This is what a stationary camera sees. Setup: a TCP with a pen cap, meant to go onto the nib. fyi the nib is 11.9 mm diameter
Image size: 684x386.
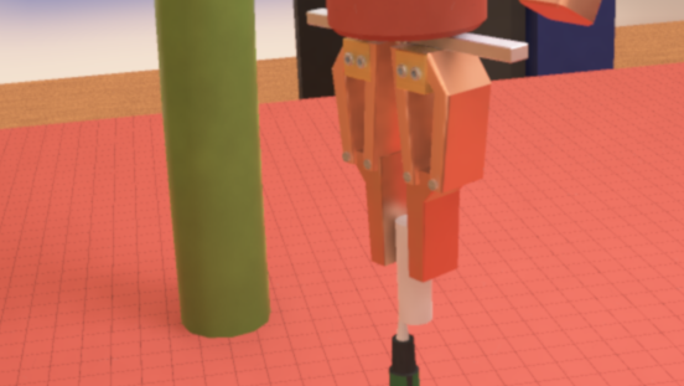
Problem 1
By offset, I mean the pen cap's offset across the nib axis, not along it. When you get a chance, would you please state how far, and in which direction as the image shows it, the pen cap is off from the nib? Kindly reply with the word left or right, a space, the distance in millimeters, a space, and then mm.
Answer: right 6 mm
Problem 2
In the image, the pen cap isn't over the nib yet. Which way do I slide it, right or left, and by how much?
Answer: Left, 6 mm
